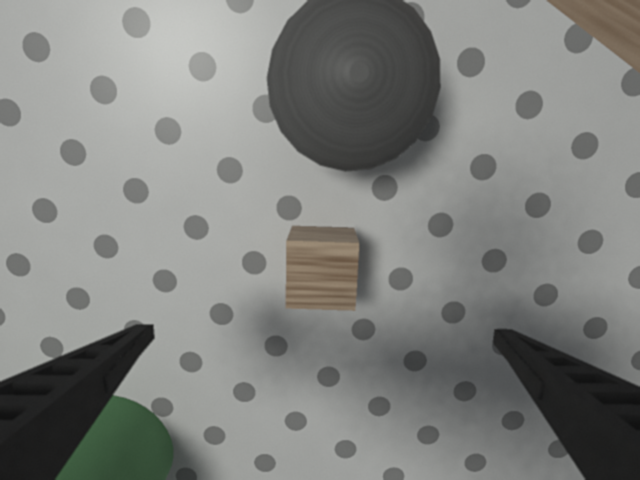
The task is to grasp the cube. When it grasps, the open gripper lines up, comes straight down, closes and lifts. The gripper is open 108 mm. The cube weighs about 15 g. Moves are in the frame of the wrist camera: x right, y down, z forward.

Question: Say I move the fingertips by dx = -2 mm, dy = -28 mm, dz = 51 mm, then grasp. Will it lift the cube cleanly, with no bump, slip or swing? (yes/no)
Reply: yes

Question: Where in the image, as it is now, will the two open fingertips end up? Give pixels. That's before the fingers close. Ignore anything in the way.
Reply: (197, 243) and (440, 246)

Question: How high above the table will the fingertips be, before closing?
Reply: 14 mm

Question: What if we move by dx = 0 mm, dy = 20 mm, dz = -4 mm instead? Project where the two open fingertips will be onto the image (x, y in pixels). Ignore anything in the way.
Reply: (148, 399) and (499, 404)

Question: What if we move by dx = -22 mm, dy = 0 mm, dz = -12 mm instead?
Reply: (64, 340) and (435, 345)

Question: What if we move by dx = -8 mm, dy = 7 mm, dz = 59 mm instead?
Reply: (187, 318) and (421, 321)
